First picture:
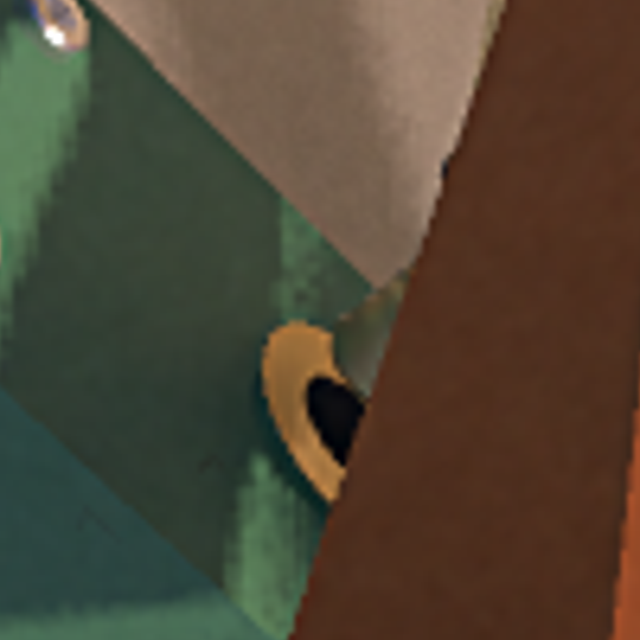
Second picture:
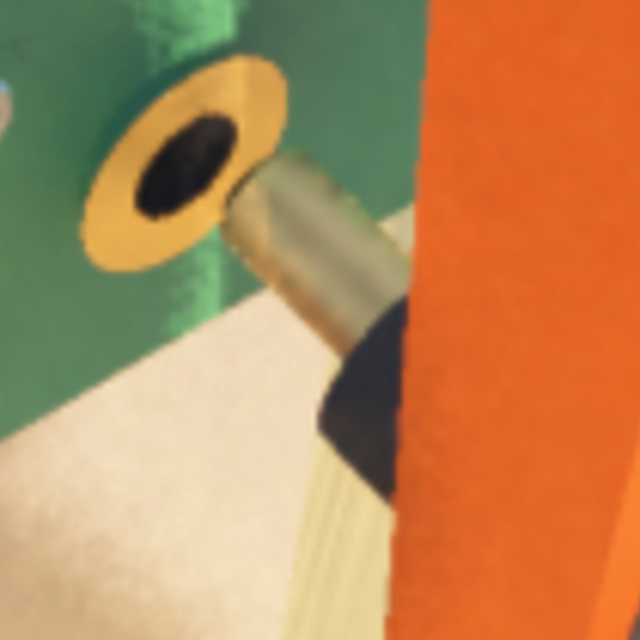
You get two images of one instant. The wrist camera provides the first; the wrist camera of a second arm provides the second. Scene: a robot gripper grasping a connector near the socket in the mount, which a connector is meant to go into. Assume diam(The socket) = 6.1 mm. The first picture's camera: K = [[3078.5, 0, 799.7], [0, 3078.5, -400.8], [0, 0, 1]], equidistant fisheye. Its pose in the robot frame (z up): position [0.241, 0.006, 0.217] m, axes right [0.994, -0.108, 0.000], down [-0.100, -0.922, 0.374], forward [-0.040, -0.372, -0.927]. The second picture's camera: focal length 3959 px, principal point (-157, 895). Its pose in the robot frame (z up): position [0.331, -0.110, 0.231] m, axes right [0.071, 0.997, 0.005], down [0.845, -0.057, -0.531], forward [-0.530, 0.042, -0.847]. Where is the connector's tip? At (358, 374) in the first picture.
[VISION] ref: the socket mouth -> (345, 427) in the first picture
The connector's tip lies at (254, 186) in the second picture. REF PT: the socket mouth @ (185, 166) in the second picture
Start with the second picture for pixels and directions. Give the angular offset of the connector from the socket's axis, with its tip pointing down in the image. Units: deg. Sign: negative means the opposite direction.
-1
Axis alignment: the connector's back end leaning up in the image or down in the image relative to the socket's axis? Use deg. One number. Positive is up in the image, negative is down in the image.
-1
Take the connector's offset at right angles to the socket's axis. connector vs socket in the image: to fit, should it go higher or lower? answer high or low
low
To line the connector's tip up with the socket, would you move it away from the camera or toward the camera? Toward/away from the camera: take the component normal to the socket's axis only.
toward
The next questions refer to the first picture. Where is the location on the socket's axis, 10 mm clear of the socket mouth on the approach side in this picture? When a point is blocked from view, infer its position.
(495, 331)
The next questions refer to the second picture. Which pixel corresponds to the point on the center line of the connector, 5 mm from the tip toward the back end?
(325, 258)
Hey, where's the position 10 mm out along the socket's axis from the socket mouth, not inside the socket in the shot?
(324, 303)
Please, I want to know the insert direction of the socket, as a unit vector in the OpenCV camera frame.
[-0.59, -0.69, 0.43]
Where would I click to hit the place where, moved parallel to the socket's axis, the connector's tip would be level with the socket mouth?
(218, 151)
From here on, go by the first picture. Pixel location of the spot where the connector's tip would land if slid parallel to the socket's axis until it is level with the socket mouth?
(319, 399)
